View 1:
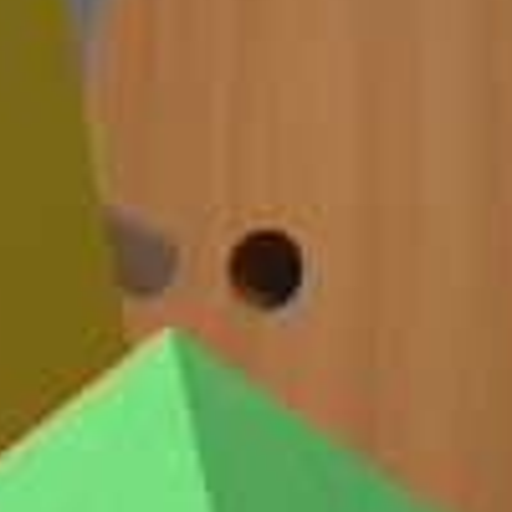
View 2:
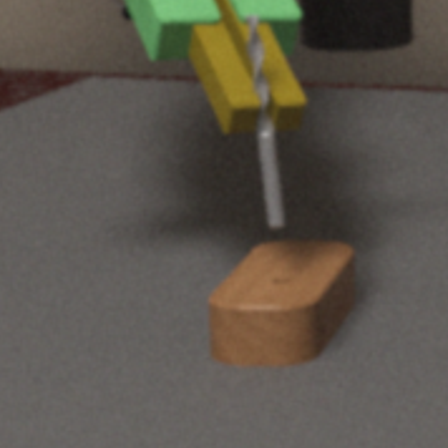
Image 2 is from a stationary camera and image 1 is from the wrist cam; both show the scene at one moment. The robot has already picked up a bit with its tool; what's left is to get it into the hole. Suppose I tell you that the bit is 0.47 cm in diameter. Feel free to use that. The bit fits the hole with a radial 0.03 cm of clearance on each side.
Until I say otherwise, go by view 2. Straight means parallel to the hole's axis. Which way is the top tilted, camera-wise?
Toward the camera.
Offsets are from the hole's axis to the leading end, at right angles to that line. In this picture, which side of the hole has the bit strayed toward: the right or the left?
It has strayed toward the left.
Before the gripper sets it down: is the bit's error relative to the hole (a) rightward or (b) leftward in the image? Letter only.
b
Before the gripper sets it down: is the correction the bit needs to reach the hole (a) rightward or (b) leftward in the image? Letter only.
a
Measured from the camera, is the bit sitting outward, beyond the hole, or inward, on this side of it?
Outward
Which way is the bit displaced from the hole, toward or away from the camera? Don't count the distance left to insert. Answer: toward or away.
away
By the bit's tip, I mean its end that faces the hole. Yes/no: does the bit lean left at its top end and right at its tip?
yes
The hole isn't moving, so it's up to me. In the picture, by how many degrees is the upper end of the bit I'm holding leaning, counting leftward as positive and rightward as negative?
5°
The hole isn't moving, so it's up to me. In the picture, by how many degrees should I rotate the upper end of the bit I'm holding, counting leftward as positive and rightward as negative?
-5°
